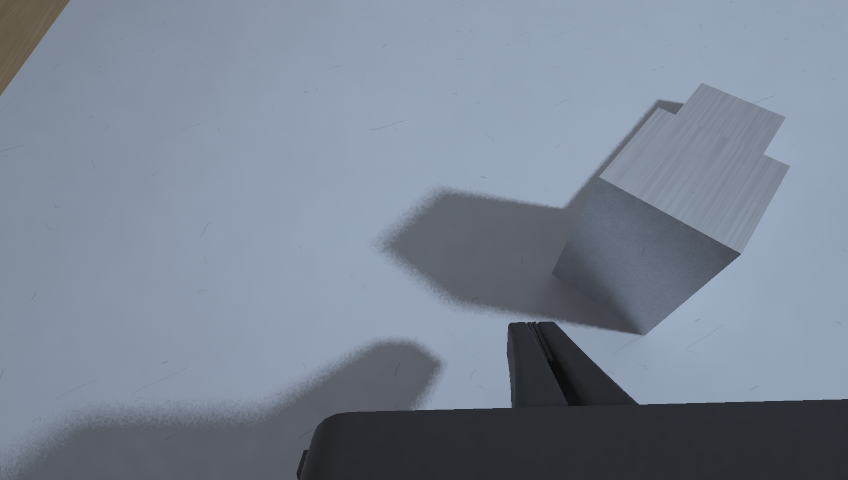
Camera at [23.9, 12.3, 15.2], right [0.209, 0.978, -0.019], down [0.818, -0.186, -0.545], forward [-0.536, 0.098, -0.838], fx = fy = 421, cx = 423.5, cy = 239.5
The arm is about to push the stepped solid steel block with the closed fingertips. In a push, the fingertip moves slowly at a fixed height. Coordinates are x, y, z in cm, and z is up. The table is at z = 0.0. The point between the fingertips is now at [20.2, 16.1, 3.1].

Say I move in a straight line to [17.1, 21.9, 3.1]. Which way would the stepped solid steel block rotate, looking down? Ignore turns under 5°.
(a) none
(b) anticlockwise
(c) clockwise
a

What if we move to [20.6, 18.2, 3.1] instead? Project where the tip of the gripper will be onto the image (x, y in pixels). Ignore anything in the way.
[603, 336]

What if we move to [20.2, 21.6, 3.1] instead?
[701, 300]

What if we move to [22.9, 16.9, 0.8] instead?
[572, 437]
